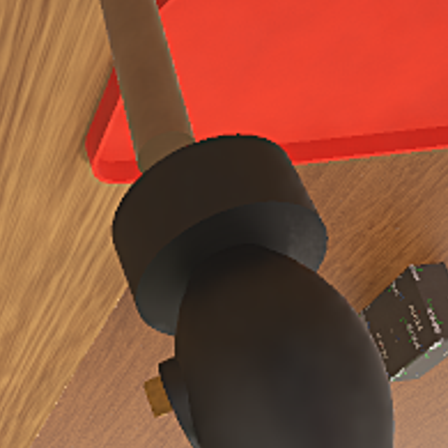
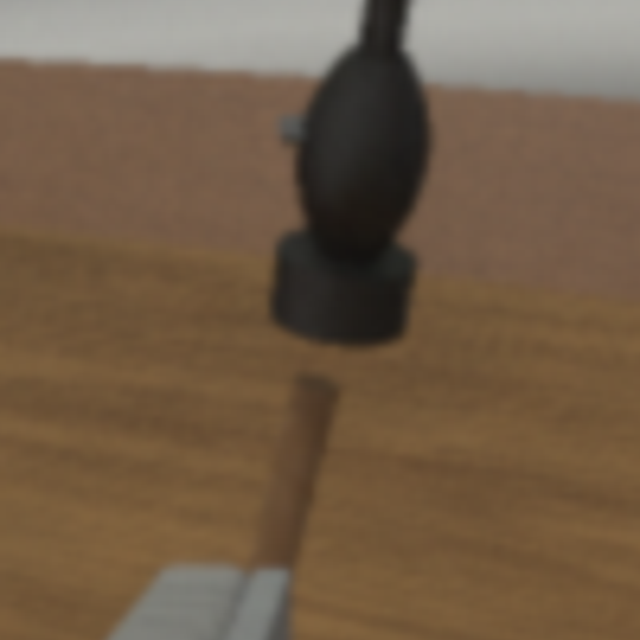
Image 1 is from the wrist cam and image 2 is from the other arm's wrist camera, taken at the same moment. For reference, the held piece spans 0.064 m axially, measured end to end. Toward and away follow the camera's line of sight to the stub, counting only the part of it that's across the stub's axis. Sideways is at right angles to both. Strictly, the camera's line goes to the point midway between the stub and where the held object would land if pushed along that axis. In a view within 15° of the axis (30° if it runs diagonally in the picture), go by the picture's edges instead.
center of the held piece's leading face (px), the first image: (200, 206)
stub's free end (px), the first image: (166, 156)
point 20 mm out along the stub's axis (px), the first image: (201, 290)
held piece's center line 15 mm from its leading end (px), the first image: (249, 319)
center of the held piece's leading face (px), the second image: (337, 320)
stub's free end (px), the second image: (317, 383)
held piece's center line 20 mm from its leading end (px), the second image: (360, 173)
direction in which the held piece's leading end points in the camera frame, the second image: [-0.18, 0.88, 0.43]
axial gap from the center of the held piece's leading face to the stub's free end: 9 mm
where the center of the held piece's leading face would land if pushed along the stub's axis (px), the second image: (319, 388)
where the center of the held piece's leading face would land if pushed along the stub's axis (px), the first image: (184, 147)
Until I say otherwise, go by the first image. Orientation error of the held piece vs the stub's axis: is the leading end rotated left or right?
left
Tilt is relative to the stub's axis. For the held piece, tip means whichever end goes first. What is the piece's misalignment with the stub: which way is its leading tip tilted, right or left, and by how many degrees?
Left, 6 degrees
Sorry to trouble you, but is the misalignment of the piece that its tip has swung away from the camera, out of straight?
No
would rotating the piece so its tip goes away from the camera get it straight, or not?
yes
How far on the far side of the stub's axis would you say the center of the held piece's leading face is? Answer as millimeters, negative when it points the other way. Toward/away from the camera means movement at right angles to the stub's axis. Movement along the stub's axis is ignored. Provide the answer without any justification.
0
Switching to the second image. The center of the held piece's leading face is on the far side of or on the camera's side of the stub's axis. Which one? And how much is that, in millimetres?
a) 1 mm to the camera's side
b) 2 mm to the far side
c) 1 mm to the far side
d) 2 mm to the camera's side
d
